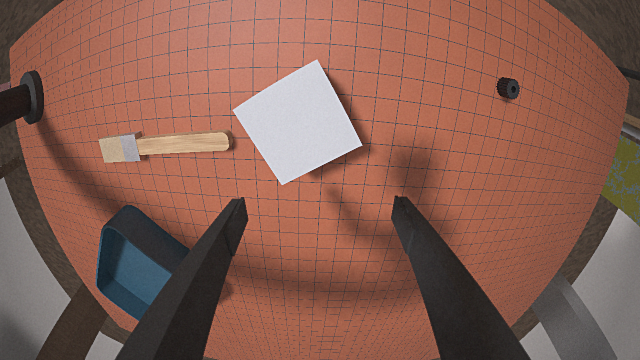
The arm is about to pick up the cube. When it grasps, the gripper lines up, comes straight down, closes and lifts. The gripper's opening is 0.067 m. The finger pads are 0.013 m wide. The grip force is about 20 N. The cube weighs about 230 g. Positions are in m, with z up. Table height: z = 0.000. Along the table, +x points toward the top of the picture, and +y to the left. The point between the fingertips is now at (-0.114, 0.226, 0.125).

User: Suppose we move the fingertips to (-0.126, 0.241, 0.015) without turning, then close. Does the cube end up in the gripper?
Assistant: No.

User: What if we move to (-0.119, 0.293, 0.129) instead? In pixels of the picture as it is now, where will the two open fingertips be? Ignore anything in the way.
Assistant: (138, 215) and (246, 221)

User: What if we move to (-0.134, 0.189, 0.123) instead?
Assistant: (325, 239) and (445, 232)

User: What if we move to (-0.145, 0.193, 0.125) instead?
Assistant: (316, 258) and (435, 250)

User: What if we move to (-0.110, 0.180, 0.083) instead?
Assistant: (339, 163) and (440, 164)

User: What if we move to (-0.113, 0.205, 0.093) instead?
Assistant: (297, 176) and (411, 175)

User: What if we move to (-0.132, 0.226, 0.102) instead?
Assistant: (261, 212) and (377, 211)

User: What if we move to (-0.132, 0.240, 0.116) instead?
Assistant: (231, 226) and (356, 227)

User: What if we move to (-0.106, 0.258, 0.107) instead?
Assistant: (199, 176) and (322, 174)
